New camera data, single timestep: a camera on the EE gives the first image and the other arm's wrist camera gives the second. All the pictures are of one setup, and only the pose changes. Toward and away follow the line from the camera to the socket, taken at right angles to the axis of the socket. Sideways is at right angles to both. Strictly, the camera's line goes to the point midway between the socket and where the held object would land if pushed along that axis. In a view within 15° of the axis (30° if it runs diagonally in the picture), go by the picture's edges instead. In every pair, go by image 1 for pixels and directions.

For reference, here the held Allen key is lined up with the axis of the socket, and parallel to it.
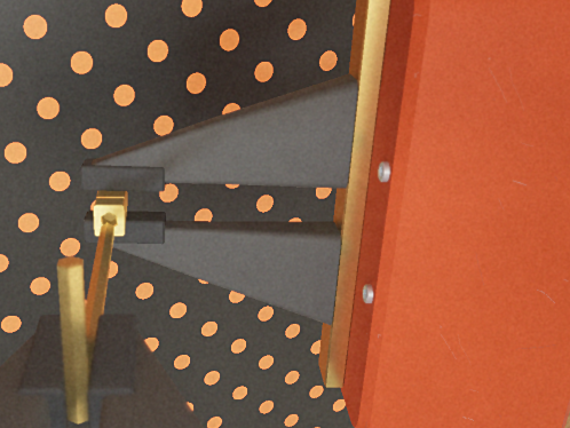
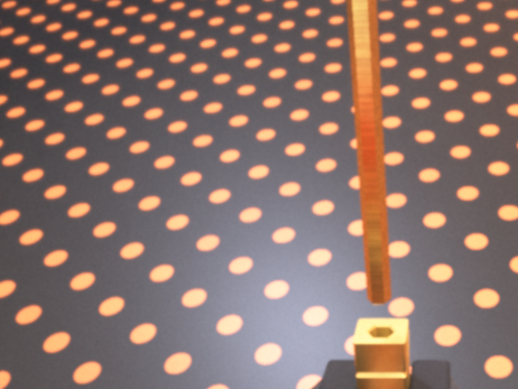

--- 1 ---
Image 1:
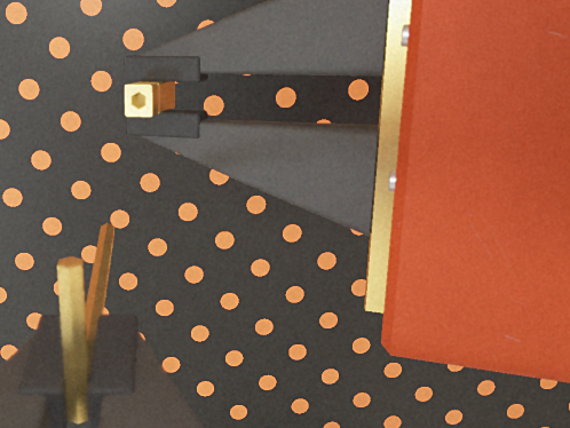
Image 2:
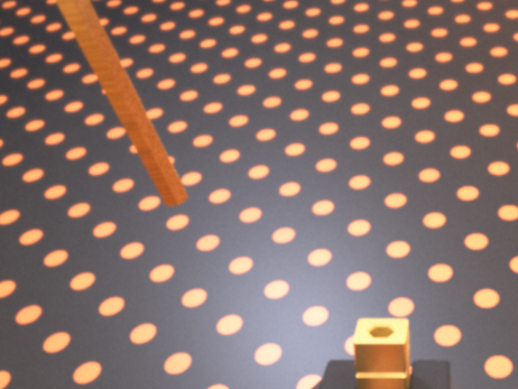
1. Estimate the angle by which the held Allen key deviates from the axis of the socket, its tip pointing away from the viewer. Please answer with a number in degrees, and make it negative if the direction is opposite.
13
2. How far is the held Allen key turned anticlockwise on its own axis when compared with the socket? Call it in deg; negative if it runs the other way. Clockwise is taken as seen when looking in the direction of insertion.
-1
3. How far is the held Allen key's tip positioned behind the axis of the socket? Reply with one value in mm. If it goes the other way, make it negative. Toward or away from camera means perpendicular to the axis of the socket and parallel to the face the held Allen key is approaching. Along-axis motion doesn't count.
15.5
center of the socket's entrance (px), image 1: (138, 100)
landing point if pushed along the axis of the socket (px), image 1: (137, 207)

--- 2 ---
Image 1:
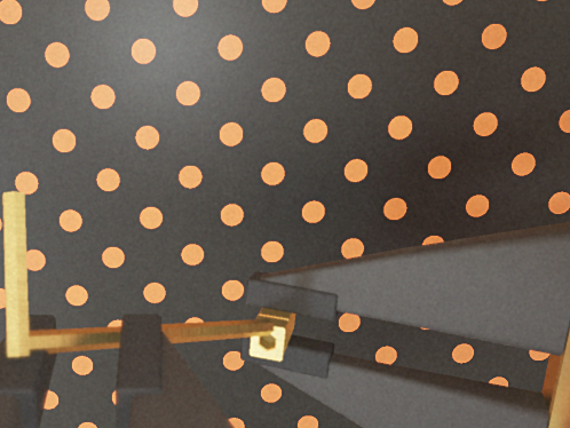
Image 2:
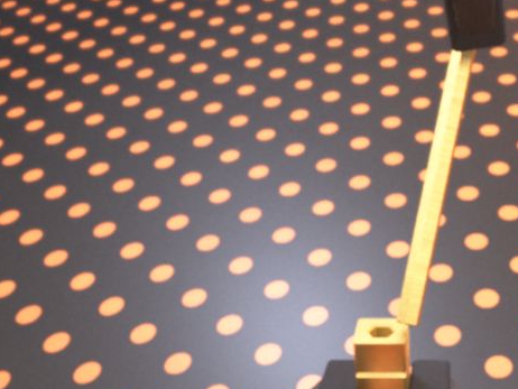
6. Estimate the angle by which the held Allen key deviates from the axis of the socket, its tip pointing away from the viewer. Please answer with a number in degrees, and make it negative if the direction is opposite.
4
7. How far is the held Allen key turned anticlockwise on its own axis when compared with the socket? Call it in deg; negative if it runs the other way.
18
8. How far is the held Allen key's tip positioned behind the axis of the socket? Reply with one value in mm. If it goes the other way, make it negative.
-4.3
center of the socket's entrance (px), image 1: (267, 342)
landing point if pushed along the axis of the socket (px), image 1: (269, 325)

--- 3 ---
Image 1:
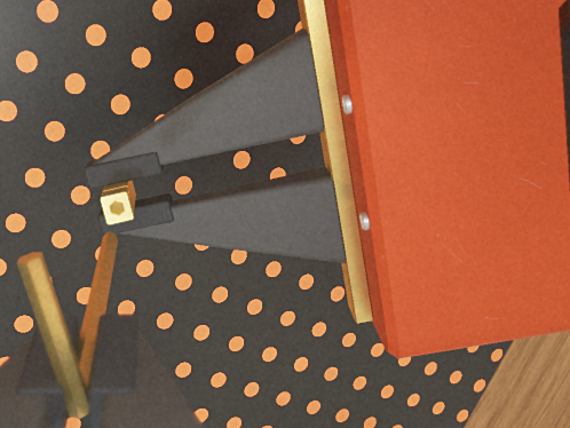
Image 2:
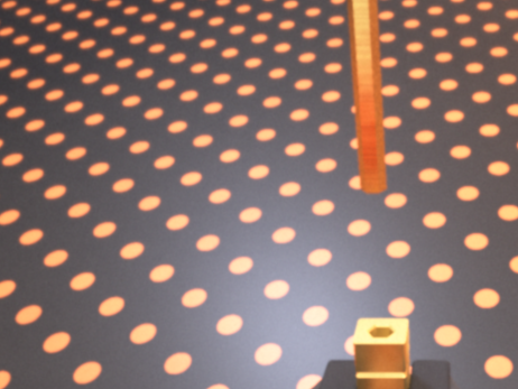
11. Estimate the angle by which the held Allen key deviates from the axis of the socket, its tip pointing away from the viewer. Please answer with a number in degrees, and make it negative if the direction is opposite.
0
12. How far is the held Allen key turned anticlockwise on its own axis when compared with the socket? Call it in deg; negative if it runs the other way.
0
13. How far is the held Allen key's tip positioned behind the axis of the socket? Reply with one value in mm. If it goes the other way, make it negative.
-0.1
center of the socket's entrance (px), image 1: (116, 208)
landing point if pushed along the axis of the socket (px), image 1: (116, 208)

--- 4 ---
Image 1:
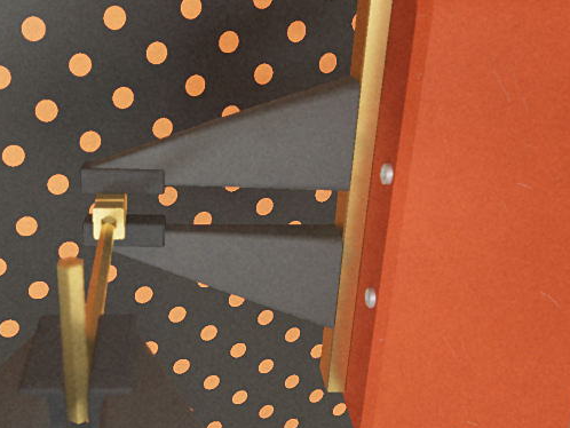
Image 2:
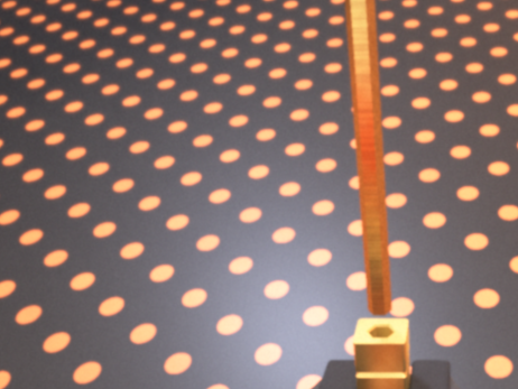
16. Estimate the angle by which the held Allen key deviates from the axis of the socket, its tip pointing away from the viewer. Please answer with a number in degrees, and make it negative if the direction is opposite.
0
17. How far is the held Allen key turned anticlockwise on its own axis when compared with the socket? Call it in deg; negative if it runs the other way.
0
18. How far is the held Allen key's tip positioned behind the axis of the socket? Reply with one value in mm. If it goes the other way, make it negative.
0.0
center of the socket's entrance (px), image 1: (108, 223)
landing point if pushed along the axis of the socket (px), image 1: (108, 223)

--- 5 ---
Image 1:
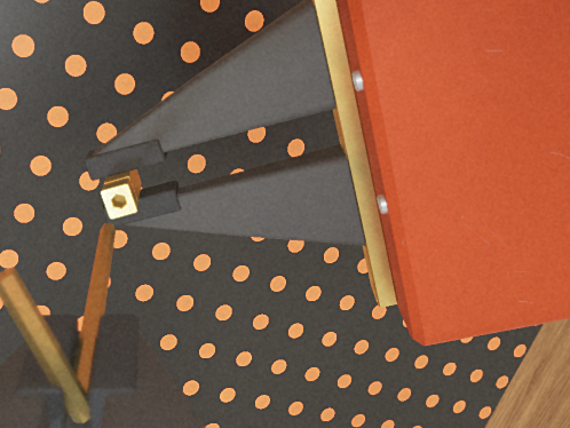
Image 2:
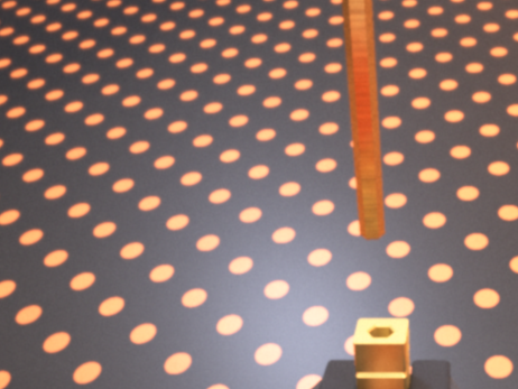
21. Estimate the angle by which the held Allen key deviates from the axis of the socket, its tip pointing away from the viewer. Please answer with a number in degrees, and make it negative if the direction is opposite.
1
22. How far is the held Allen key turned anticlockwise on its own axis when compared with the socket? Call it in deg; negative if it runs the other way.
6
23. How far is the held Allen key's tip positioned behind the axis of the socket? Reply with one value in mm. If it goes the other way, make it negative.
1.4
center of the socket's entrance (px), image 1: (118, 201)
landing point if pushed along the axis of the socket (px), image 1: (114, 205)
